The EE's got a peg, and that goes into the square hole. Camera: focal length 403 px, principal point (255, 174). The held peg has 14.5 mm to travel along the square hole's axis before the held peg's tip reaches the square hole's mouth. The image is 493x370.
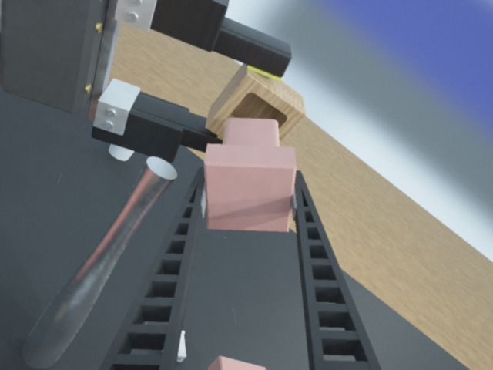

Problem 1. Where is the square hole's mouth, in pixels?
(255, 121)
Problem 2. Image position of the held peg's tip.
(251, 139)
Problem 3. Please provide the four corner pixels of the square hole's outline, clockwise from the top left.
(249, 90), (289, 117), (259, 150), (221, 125)
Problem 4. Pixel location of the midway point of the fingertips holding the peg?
(249, 175)
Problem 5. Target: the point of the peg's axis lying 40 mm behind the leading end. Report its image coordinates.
(249, 187)
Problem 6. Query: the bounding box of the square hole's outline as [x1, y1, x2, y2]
[221, 90, 289, 150]
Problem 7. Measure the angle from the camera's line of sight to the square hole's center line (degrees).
29°
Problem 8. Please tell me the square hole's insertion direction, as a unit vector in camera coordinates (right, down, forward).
[0.01, -0.60, 0.80]
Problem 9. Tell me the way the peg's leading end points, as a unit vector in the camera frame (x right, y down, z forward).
[0.01, -0.60, 0.80]
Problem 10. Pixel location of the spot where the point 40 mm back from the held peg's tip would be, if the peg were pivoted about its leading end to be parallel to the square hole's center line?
(249, 187)
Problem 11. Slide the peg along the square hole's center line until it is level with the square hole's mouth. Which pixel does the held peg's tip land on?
(251, 126)
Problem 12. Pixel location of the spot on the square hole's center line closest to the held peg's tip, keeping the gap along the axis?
(254, 135)
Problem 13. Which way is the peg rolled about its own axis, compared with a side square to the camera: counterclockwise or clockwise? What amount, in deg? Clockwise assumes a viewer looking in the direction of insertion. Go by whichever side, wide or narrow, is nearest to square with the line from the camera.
0°
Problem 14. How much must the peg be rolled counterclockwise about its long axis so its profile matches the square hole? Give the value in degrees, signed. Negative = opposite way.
-35
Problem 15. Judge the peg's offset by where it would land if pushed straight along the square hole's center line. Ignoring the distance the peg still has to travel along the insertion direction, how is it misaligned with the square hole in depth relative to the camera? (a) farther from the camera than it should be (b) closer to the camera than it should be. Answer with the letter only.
a
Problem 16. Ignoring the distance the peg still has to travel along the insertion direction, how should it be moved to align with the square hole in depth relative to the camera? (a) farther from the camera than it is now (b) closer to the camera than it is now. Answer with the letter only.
b
